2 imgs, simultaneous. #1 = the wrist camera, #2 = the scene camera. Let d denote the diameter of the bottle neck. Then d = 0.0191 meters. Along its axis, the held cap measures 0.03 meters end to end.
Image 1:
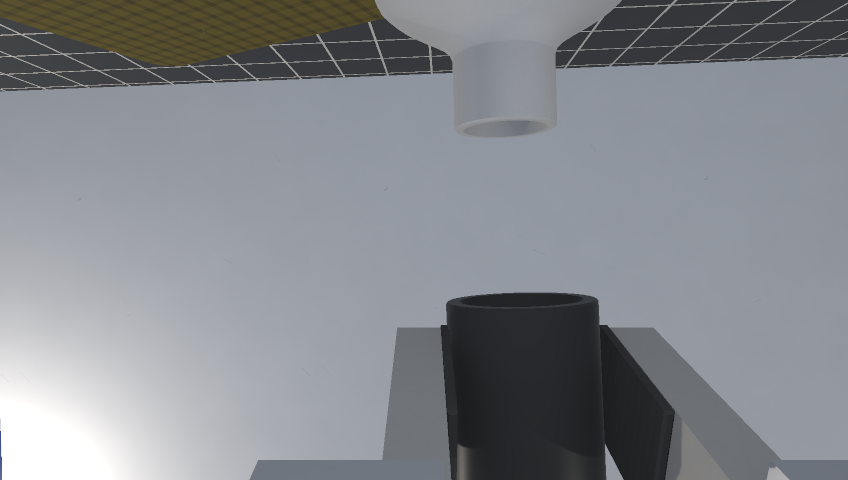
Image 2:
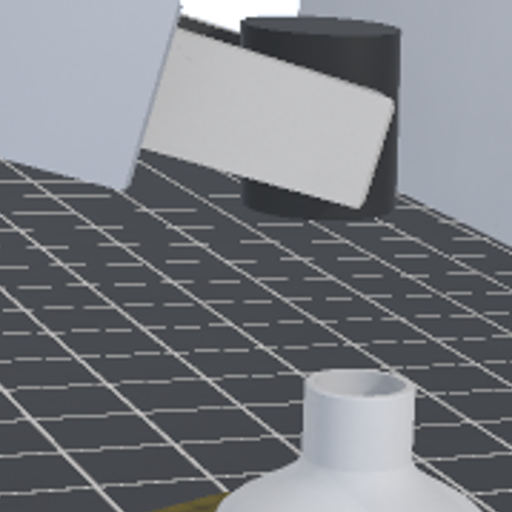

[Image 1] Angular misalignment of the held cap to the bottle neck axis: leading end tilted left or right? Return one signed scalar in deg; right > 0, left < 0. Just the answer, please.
-1

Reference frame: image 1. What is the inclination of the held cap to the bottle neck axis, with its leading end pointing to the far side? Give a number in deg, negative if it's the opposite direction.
1

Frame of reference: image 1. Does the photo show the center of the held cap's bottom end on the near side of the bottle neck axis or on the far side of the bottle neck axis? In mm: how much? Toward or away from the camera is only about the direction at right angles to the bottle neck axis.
8.6 mm to the near side

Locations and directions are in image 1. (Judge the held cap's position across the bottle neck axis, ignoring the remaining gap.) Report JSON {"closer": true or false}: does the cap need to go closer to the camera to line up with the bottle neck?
{"closer": false}

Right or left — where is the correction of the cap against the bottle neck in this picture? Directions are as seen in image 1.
Left

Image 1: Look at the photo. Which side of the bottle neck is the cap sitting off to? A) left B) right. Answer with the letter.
B
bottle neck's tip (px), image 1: (505, 129)
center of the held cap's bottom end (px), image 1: (520, 299)
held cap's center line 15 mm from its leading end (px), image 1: (524, 386)
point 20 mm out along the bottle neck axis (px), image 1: (508, 235)
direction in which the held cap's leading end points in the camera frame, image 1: [-0.04, -1.00, 0.01]
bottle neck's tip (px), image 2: (360, 382)
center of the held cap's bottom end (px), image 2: (318, 205)
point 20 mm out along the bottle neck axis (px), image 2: (366, 269)
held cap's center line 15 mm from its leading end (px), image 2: (320, 115)
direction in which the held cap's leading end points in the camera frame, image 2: [-0.08, 0.94, 0.32]
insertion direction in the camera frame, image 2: [-0.10, 0.94, 0.32]
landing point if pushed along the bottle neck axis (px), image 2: (311, 384)
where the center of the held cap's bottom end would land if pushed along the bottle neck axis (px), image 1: (515, 119)

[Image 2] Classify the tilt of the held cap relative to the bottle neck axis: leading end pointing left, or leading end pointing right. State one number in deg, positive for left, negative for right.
-1
